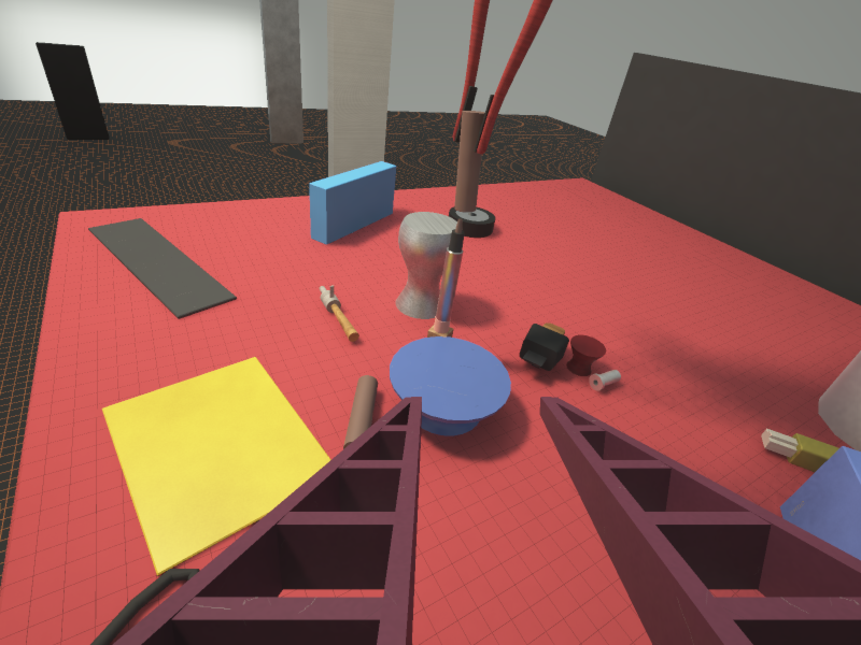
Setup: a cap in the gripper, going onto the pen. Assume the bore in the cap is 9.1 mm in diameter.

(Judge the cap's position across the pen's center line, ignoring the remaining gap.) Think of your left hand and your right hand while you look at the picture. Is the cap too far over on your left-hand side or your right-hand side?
It's too far over on the right-hand side.
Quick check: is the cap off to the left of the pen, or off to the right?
It's off to the right.
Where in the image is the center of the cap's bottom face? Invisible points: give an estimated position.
[465, 209]
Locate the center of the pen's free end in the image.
[460, 219]
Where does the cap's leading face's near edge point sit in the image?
[464, 212]
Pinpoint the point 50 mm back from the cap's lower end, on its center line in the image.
[474, 114]
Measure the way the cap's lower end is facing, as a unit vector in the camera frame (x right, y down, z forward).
[-0.06, 0.86, 0.50]
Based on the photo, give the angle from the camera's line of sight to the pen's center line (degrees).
69°
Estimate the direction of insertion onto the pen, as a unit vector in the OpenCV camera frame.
[-0.13, 0.81, 0.57]
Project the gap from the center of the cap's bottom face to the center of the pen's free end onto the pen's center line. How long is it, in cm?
0.56 cm
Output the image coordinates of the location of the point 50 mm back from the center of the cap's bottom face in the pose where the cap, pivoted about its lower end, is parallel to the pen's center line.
[481, 116]
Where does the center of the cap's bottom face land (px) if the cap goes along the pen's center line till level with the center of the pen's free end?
[463, 218]
